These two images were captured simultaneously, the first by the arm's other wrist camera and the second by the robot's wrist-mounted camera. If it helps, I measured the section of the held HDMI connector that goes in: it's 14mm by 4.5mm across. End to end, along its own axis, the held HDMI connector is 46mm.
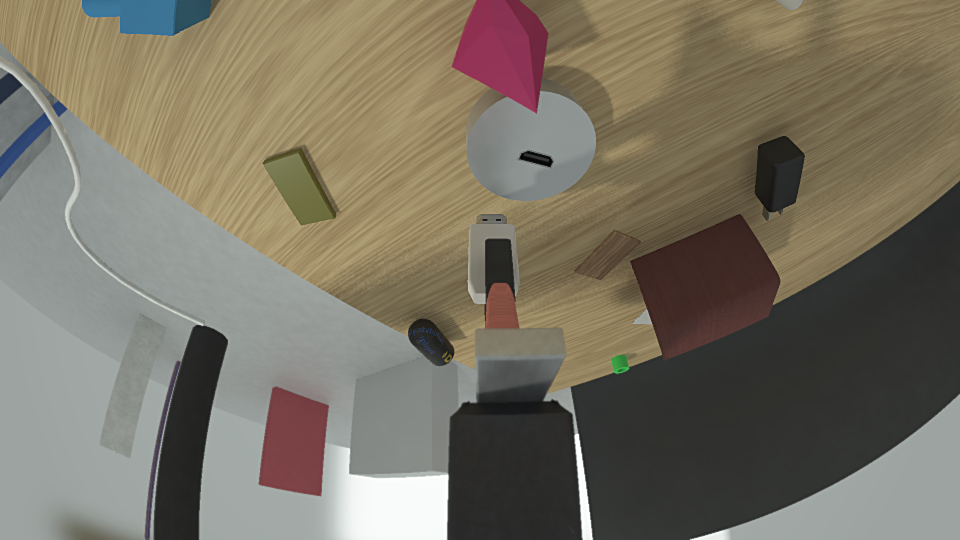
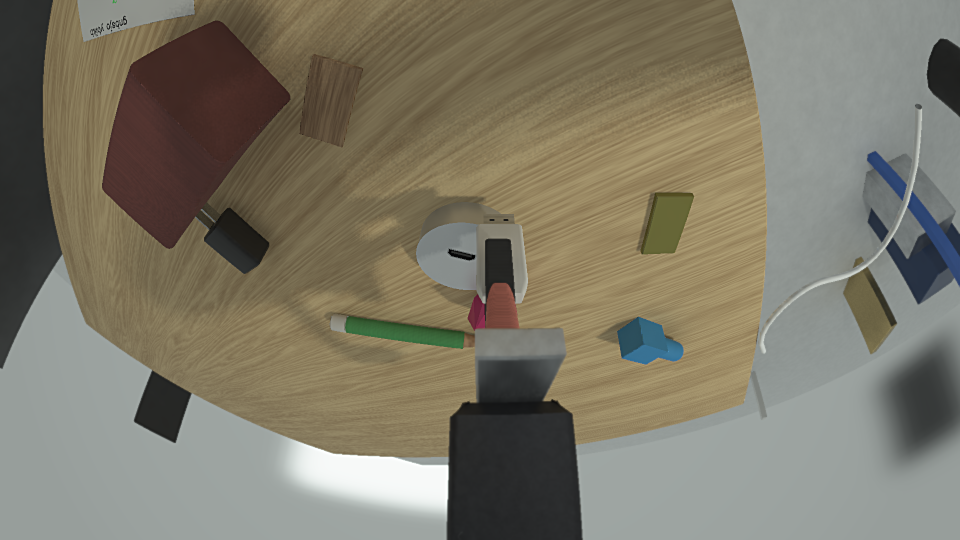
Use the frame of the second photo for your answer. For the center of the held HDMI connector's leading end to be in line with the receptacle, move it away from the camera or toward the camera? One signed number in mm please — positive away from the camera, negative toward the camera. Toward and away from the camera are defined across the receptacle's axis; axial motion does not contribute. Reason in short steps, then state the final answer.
The second photo: tip at x=498, y=217, receptacle at x=461, y=255
The first photo: tip at x=491, y=217, receptacle at x=537, y=158
Let g be the gap along the axis, d the offset away from the second photo's camera, and s the offset to the right in the second photo
s ≈ 16.7 mm
In the second photo it looks -19.6 mm out along the axis: 0.74 g + 0.67 d - 0.04 s = -19.6
In the first photo it looks 19.4 mm out along the axis: 0.57 g - 0.74 d - 0.34 s = 19.4
Solving: g = 3.0 mm, d = -31.6 mm
Answer: 31.6

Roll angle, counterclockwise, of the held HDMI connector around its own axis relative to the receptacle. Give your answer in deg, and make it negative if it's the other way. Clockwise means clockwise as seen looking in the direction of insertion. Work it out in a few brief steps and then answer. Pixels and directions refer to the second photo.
Across its tip, its midline runs from x=483, y=217 to x=513, y=217
Matched to the receptacle, that would run from x=483, y=214 to x=512, y=220
So it's rolled about 16° counterclockwise
Answer: 16

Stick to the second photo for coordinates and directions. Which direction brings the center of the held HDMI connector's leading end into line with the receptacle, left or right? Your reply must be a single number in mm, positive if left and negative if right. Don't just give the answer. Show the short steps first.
Tip at x=498, y=217, receptacle at x=461, y=255
Gap along the axis ≈ 3.0 mm
Pushed straight in, it lands at x=498, y=213
Its miss has a component of 33.3 px right
Scale that way ≈ 2.0 px/mm
Offset = 33.3 / 2.0 = 16.6 mm
Answer: 16.6
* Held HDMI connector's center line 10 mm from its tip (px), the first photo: x=491, y=232
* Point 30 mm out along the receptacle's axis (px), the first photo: x=551, y=204
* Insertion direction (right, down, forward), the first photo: [-0.06, -0.78, 0.62]
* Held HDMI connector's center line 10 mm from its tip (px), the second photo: x=499, y=232
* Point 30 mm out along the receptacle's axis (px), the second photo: x=455, y=301
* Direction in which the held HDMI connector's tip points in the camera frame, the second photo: [0.00, -0.77, 0.63]
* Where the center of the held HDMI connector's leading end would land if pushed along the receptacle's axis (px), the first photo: x=490, y=213

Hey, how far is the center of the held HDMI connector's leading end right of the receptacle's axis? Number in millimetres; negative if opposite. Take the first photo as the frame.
-24.8

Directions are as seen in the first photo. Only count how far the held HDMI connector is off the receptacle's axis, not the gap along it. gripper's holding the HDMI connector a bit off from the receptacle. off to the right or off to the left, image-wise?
to the left

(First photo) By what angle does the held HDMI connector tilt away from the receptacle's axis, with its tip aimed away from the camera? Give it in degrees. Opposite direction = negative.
2
